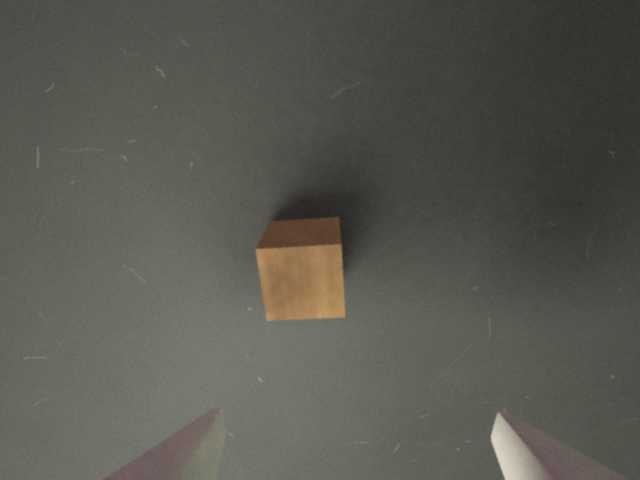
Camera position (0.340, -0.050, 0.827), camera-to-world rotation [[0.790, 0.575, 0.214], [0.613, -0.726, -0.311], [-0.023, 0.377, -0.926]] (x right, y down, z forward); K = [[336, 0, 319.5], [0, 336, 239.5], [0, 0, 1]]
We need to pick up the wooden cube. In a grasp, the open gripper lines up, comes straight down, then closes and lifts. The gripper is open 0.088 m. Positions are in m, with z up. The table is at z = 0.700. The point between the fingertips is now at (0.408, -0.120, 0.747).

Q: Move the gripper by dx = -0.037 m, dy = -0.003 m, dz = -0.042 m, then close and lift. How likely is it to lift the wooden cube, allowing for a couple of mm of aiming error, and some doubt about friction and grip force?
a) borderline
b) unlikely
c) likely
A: a

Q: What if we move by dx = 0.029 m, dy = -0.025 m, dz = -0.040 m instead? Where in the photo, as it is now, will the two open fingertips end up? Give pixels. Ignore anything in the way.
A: (272, 405) and (457, 407)

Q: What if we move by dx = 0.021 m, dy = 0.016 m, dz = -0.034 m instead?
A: (308, 351) and (519, 354)
